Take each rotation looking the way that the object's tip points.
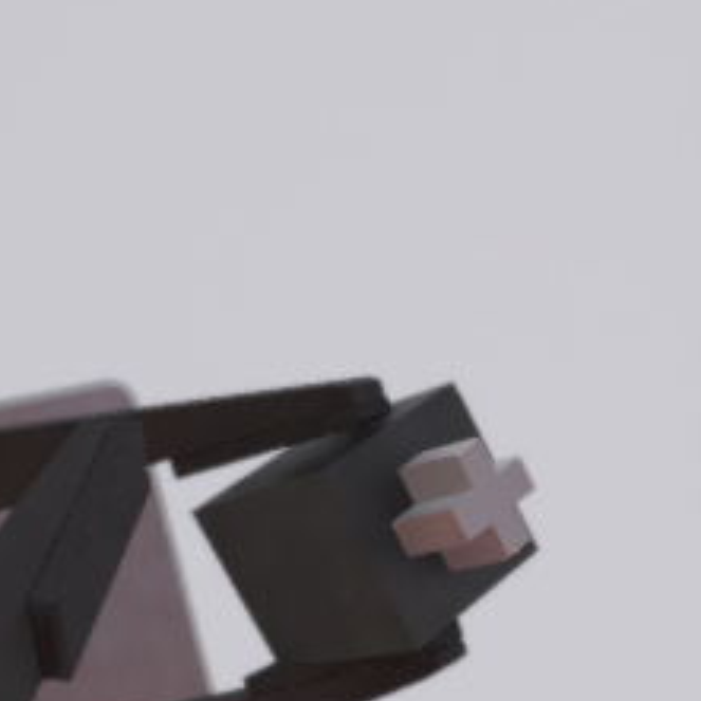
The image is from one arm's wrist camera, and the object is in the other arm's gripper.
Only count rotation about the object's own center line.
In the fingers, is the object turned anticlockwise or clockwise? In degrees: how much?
clockwise, 13°
